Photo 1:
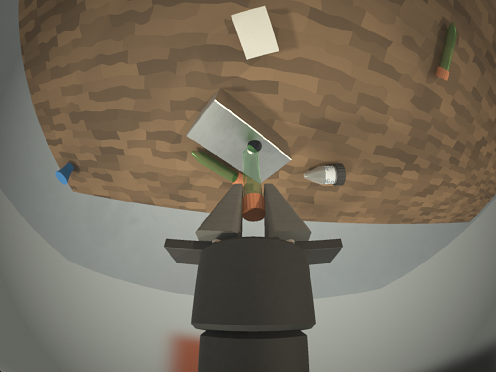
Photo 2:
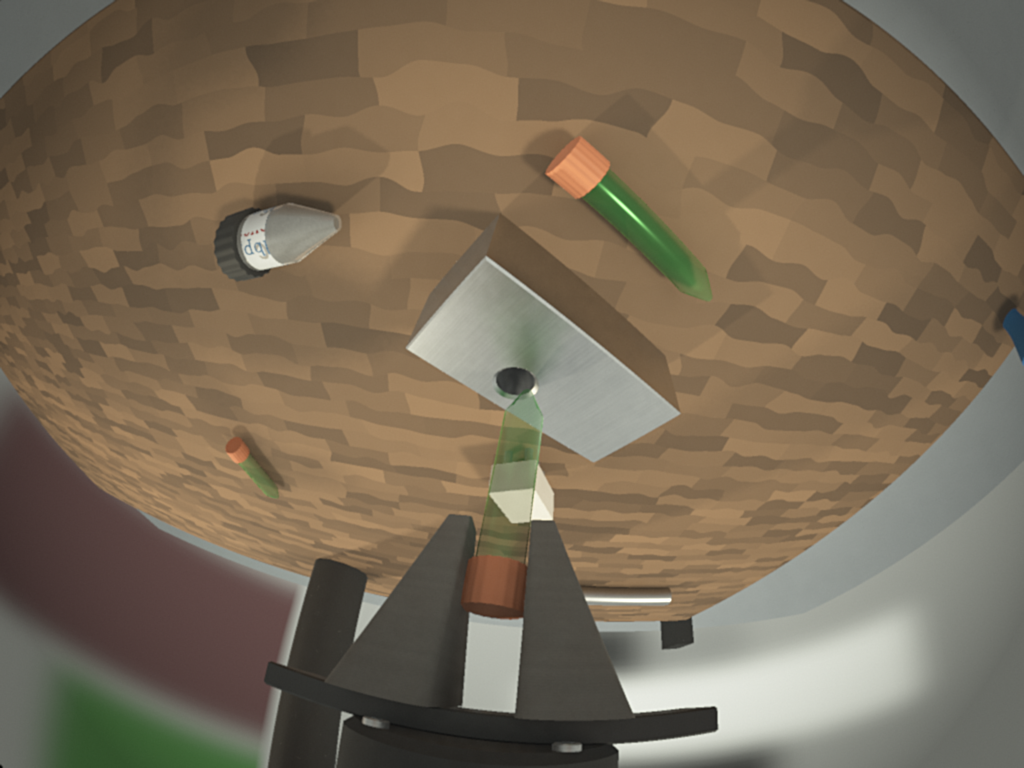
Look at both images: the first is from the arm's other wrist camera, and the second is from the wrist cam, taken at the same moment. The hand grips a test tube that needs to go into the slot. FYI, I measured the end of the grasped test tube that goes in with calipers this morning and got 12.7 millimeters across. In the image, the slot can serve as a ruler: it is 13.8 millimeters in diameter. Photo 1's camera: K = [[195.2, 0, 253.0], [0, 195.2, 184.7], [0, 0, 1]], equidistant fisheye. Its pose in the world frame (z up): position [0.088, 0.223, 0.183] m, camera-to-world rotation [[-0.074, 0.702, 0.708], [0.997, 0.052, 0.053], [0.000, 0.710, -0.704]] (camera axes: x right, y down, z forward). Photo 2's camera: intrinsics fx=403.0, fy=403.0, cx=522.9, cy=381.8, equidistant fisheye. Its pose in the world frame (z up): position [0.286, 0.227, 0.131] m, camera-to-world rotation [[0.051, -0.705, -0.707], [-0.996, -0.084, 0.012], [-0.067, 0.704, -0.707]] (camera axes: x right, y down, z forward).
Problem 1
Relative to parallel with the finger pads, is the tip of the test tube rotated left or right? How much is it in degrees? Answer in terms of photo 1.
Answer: left, 3°
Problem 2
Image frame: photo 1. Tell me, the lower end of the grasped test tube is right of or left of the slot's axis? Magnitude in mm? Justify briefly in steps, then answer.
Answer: Tip at (249, 146), slot at (254, 147)
Gap along the axis ≈ 1.7 mm
Pushed straight in, it lands at (249, 145)
Its miss has a component of 4.8 px left
Scale that way ≈ 1.1 px/mm
Offset = 4.8 / 1.1 = 4.4 mm
=> left, 4.4 mm
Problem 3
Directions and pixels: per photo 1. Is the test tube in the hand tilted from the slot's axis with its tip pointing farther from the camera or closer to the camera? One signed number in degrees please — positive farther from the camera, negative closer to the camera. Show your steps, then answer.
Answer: If it were straight, the test tube would be seen about 34° from end-on
It's seen about 35° from end-on
Its tail end leans 35 - 34 = 1° farther from the camera, so its tip points closer to the camera
=> -1
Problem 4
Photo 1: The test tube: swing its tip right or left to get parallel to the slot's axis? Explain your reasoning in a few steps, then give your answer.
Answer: Tip at (249, 146)
50 mm back along its center line: (252, 187)
If it were straight, that would be at (248, 185)
The difference has a component of 3.7 px right
At about 1.41 px/mm, that's 3.7 / 1.41 = 2.6 mm
Its tail end leans asin(2.6 / 50) = 3° that way, so its tip points left
=> right
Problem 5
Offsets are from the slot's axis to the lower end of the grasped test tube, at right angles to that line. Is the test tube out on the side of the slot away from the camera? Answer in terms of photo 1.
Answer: No
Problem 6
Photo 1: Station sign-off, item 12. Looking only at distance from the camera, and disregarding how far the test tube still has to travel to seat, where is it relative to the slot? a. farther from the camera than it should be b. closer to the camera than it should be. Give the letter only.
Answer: b
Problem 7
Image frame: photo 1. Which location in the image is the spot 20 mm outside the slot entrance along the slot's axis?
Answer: (254, 160)
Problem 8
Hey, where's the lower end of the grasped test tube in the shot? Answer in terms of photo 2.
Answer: (527, 392)
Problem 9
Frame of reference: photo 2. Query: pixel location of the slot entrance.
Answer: (515, 384)
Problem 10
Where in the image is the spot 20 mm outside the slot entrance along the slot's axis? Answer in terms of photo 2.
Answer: (510, 429)
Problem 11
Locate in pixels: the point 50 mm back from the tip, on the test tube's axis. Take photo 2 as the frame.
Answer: (506, 524)
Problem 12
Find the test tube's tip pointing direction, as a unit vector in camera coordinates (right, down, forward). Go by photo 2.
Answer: [0.12, -0.68, 0.72]
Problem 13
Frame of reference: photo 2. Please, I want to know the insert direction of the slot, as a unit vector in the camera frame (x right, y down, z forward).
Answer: [0.07, -0.70, 0.71]
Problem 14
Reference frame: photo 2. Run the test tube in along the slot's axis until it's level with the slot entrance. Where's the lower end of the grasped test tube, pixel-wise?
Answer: (528, 388)
